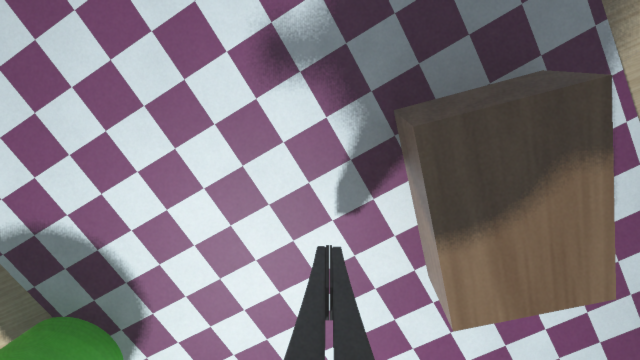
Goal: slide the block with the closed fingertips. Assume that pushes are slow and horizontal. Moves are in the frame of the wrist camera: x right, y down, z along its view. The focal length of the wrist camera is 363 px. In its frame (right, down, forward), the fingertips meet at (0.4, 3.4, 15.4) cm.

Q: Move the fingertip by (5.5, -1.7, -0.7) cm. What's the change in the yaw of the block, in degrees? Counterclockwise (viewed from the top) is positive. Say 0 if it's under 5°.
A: 0
